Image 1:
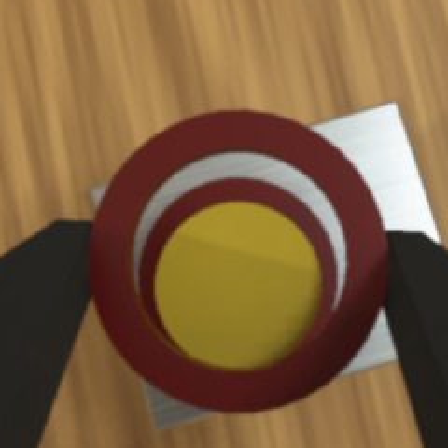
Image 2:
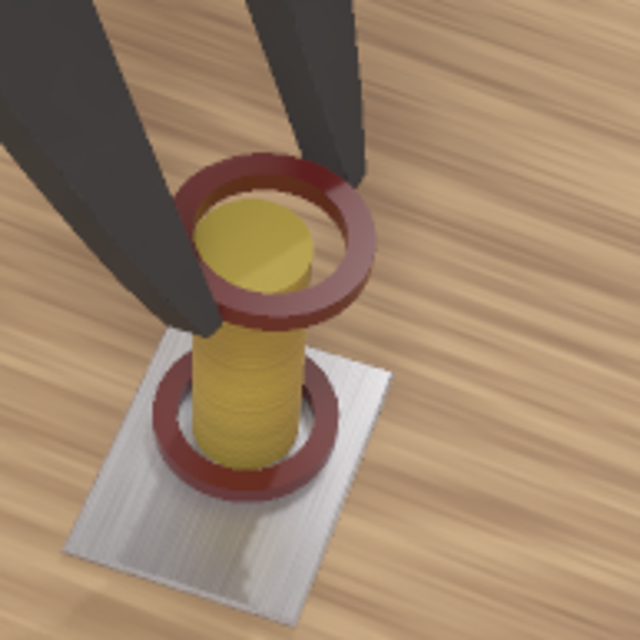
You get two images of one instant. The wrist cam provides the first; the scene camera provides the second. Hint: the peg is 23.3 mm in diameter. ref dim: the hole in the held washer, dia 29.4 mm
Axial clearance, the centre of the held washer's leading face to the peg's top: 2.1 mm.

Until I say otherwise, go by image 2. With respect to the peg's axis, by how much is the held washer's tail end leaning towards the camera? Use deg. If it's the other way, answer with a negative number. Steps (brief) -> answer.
If it were straight, the held washer would be seen about 38° from end-on
It's seen about 40° from end-on
Its tail end leans 40 - 38 = 2° away from the camera, so its leading end points towards the camera
Final answer: -2
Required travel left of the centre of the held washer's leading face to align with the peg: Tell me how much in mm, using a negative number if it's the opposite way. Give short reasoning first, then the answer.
Leading end at (269, 249), peg at (252, 246)
Gap along the axis ≈ 2.1 mm
Pushed straight on, it lands at (268, 255)
Its miss has a component of 16.2 px right
Scale that way ≈ 5.23 px/mm
Offset = 16.2 / 5.23 = 3.1 mm
Final answer: 3.1
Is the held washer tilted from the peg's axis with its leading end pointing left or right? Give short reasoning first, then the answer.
Leading end at (269, 249)
10 mm back along its center line: (273, 214)
If it were straight, that would be at (270, 215)
The difference has a component of 2.2 px right
At about 5.36 px/mm, that's 2.2 / 5.36 = 0.4 mm
Its tail end leans asin(0.4 / 10) = 2° that way, so its leading end points left
Final answer: Left
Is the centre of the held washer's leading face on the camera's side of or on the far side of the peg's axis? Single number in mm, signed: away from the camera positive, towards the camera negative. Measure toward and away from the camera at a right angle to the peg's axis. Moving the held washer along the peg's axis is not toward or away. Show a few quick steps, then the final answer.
Leading end at (269, 249), peg at (252, 246)
Gap along the axis ≈ 2.1 mm
Pushed straight on, it lands at (268, 255)
Its miss has a component of 8.8 px towards the camera
Scale that way ≈ 4.14 px/mm
Offset = 8.8 / 4.14 = 2.1 mm
Final answer: -2.1
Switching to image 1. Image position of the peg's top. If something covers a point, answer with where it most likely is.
(238, 285)
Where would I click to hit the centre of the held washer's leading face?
(238, 258)
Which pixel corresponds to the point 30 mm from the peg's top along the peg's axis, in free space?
(238, 294)
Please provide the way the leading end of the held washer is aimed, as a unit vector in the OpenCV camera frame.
[0.07, 0.15, 0.99]
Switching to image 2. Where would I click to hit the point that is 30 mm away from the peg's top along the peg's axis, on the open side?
(257, 142)
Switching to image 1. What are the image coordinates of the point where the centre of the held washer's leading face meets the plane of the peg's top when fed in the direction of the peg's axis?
(238, 258)
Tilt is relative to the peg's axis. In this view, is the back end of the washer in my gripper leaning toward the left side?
Yes
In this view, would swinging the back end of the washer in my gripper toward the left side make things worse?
Yes
